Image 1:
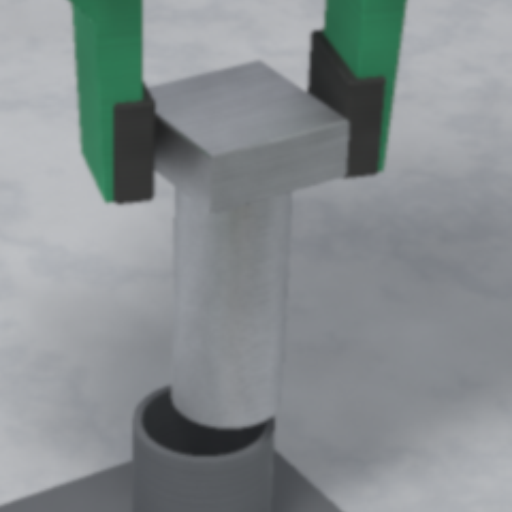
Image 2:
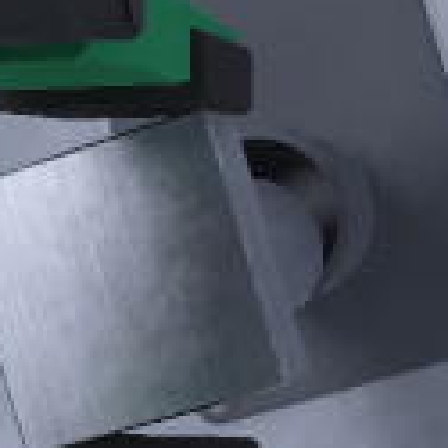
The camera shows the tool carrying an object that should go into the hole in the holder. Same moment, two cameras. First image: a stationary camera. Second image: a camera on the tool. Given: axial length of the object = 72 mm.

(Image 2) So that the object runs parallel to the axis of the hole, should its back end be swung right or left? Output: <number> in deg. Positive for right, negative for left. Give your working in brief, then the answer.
Leading end at (249, 252)
50 mm back along its center line: (167, 272)
If it were straight, that would be at (167, 272)
The difference has a component of 0.0 px left
At about 7.27 px/mm, that's 0.0 / 7.27 = 0.0 mm
Its back end leans asin(0.0 / 50) = 0° that way
Answer: 0

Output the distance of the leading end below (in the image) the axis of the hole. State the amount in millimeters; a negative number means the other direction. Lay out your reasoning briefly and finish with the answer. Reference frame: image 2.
Leading end at (249, 252), hole at (256, 220)
Gap along the axis ≈ 5.7 mm
Pushed straight in, it lands at (257, 250)
Its miss has a component of 30.7 px down in the image
Scale that way ≈ 5.81 px/mm
Offset = 30.7 / 5.81 = 5.3 mm
Answer: 5.3
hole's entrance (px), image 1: (203, 420)
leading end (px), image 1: (227, 396)
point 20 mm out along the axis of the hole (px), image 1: (205, 345)
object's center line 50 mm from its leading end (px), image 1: (233, 201)
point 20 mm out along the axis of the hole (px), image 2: (229, 224)
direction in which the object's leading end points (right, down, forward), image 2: [0.22, -0.02, 0.98]
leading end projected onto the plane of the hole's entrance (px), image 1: (226, 417)
